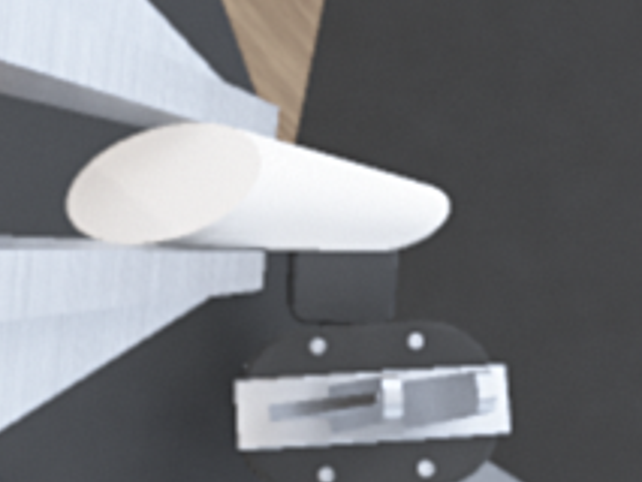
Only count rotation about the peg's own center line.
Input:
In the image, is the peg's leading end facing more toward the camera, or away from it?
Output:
away
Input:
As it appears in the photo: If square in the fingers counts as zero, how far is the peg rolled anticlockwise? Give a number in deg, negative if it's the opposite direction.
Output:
20
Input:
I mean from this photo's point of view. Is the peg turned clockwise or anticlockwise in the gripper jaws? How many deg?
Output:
anticlockwise, 20°
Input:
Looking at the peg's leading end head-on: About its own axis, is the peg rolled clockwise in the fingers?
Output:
yes
